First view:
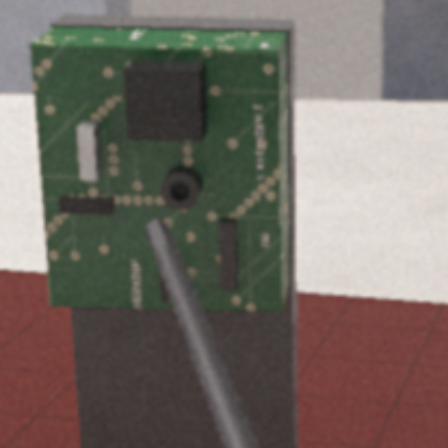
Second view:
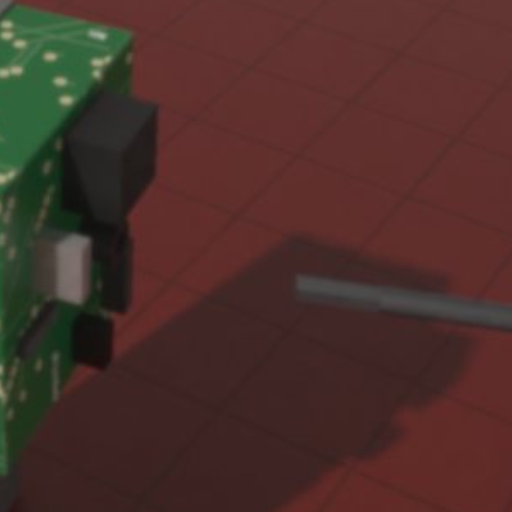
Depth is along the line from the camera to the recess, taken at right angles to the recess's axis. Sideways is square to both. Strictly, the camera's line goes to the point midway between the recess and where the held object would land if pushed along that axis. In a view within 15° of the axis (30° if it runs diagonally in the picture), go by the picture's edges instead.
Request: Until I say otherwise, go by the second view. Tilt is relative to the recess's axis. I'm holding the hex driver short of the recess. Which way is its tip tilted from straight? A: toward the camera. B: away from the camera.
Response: A
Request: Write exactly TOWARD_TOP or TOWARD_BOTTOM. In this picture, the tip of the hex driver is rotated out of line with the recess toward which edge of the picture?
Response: TOWARD_BOTTOM
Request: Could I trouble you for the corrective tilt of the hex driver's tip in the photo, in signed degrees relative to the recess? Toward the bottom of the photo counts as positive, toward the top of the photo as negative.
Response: -7°
